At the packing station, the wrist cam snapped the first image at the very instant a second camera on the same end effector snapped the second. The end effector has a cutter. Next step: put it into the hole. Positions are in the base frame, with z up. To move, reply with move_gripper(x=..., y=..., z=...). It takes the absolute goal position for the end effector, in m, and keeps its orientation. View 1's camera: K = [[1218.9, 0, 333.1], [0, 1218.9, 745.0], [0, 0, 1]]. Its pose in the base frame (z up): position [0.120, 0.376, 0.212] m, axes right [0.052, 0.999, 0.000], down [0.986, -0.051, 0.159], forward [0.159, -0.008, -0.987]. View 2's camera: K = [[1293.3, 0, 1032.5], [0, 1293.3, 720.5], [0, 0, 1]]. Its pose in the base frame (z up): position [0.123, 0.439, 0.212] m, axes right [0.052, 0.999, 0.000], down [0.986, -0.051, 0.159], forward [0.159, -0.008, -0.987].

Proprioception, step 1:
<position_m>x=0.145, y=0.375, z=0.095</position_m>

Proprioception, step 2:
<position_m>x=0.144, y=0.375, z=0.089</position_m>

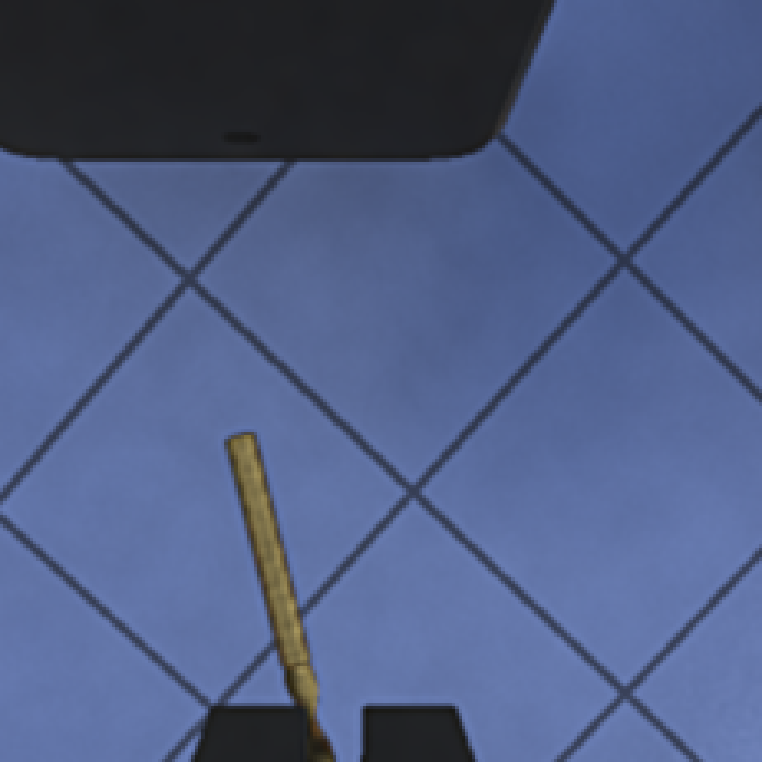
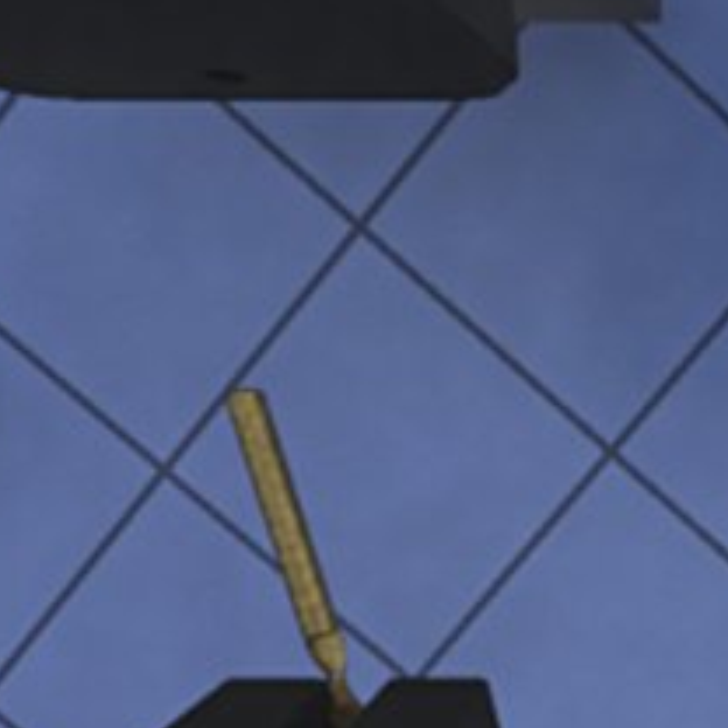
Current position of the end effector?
x=0.144, y=0.375, z=0.089
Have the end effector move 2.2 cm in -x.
move_gripper(x=0.122, y=0.375, z=0.089)
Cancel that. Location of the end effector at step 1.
x=0.145, y=0.375, z=0.095
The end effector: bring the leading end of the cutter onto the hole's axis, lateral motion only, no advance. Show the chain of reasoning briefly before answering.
Now at x=0.144, y=0.375, z=0.089
Move by x=0.000, y=0.000, z=-0.001
x: 0.144 + 0.000 = 0.144
y: 0.375 + 0.000 = 0.375
z: 0.089 - 0.001 = 0.088
Final answer: move_gripper(x=0.144, y=0.375, z=0.088)
